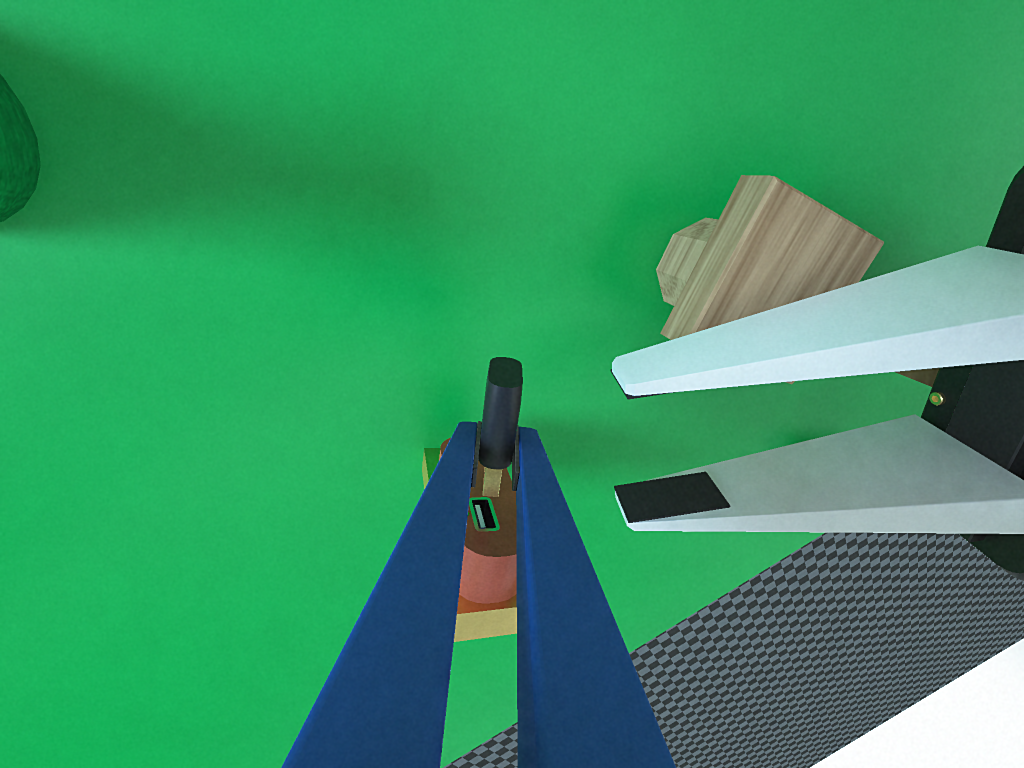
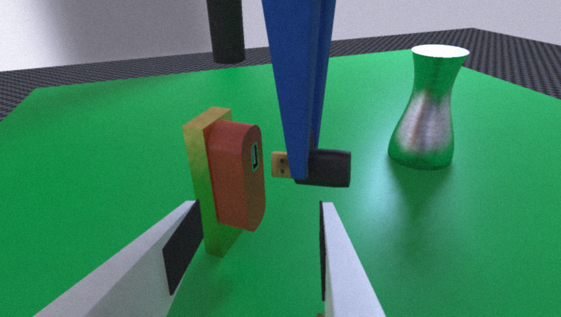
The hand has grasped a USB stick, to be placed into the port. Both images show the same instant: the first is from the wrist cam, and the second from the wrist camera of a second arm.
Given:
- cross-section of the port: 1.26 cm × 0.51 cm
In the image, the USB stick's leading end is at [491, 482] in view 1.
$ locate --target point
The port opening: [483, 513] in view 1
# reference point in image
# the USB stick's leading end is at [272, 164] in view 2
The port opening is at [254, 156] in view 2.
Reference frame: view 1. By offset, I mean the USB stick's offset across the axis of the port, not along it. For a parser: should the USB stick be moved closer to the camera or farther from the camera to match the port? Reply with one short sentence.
It should be moved closer to the camera.
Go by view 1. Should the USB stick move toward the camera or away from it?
toward
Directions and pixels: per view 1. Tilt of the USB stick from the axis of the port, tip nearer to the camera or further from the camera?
further
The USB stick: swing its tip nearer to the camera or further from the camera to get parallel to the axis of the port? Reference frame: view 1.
nearer
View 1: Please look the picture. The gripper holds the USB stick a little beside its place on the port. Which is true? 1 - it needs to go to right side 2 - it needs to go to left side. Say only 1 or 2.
2
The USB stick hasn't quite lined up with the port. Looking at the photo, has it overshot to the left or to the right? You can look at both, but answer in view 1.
It has overshot to the right.
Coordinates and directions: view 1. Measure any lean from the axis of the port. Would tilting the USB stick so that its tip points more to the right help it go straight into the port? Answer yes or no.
no
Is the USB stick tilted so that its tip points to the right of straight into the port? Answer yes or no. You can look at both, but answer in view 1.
yes
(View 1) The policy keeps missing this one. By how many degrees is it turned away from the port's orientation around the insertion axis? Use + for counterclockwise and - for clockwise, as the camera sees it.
-13.8°
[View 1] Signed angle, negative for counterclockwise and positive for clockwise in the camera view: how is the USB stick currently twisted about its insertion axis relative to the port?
13.8°
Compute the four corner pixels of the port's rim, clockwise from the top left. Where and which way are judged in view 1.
[471, 499], [487, 499], [496, 528], [479, 529]
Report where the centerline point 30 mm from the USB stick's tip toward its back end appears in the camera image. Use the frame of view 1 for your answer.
[502, 395]
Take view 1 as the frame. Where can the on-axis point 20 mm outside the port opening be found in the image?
[493, 457]
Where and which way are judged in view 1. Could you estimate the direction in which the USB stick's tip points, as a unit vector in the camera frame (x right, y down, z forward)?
[-0.12, 0.86, 0.49]
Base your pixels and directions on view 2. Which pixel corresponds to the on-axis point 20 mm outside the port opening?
[292, 163]
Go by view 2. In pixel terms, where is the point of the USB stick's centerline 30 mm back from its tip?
[334, 168]
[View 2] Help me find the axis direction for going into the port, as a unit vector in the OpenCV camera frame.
[-0.93, -0.17, 0.34]
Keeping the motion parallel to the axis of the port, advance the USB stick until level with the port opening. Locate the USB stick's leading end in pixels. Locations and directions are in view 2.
[254, 160]
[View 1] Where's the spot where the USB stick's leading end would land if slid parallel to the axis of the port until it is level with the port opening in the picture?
[486, 509]
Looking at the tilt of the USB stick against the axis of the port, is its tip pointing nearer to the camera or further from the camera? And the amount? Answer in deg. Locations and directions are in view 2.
nearer, 0.4°
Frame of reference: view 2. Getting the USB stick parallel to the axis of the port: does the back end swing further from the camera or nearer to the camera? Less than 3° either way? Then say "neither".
neither
